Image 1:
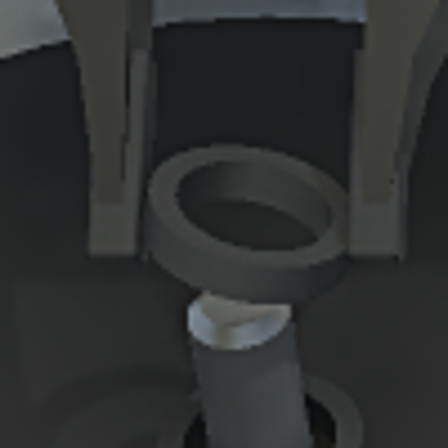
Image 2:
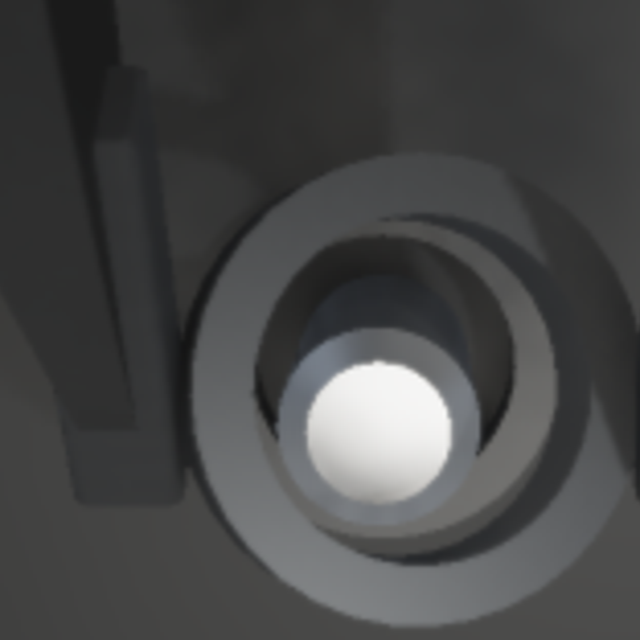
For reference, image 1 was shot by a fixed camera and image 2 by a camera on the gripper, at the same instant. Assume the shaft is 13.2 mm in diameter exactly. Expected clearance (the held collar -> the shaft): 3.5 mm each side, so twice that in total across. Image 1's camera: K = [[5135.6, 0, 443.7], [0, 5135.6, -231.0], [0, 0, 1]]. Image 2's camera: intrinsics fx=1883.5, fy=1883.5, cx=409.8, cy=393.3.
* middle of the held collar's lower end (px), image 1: (245, 244)
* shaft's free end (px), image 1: (236, 302)
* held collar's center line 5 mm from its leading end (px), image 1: (252, 211)
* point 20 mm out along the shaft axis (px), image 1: (216, 183)
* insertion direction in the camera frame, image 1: [0.10, 0.81, 0.58]
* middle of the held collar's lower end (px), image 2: (398, 388)
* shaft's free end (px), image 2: (378, 434)
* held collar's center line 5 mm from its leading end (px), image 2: (422, 389)
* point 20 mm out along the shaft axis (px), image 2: (372, 514)
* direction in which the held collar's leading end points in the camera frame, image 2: [-0.28, -0.02, 0.96]
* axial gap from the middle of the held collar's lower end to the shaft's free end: 6.1 mm
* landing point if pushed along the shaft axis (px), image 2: (399, 369)
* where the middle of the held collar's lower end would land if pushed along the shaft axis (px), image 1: (251, 280)
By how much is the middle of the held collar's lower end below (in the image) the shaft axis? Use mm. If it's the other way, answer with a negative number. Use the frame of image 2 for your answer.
-4.2
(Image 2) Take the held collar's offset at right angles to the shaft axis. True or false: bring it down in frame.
True
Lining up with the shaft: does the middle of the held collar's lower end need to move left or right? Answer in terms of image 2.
left
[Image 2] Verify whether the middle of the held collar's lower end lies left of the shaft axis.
no
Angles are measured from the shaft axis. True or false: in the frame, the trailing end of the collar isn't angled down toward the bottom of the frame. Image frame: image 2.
True
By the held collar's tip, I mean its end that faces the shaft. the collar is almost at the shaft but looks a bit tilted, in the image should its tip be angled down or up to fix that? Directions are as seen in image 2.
its tip should be angled up.
